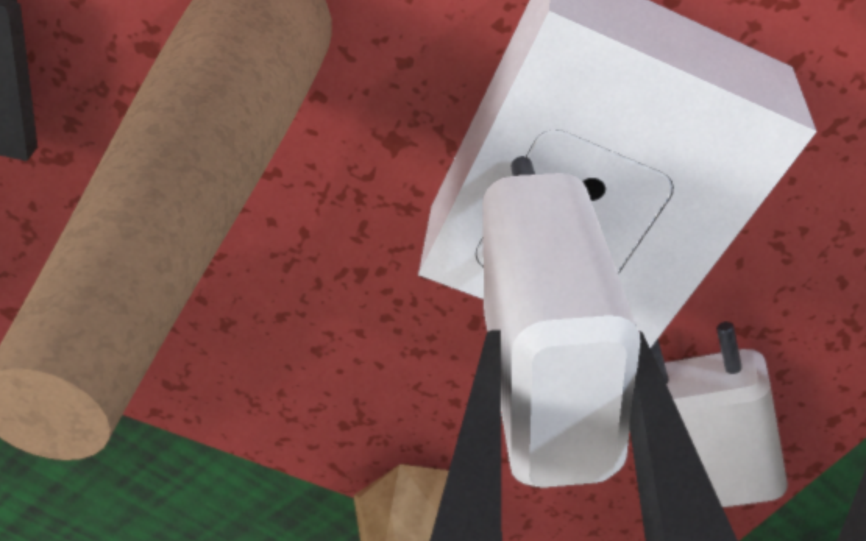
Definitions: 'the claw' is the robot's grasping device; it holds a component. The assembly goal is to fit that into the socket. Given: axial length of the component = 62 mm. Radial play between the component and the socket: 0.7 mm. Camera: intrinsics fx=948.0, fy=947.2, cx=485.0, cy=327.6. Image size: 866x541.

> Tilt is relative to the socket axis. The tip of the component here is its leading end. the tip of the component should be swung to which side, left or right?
right
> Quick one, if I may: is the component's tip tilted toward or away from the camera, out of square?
Away
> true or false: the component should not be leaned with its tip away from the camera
true
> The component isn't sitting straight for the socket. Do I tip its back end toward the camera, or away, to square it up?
Away
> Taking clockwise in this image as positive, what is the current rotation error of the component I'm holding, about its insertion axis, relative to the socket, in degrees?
-24°
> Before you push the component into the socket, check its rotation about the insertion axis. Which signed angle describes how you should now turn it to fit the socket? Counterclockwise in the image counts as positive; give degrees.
-24°
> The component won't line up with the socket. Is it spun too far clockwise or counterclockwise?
It's spun 24° too far counterclockwise.
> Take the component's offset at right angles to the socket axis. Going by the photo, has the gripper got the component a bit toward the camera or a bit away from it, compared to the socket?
A bit toward the camera, 6.0 mm.
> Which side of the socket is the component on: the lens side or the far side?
the lens side
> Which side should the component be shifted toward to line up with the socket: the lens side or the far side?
the far side
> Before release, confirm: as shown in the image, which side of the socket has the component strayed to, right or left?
Left
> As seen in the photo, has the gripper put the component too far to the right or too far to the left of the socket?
It has put it too far to the left.
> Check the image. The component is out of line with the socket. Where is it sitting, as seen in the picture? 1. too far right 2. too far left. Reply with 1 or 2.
2
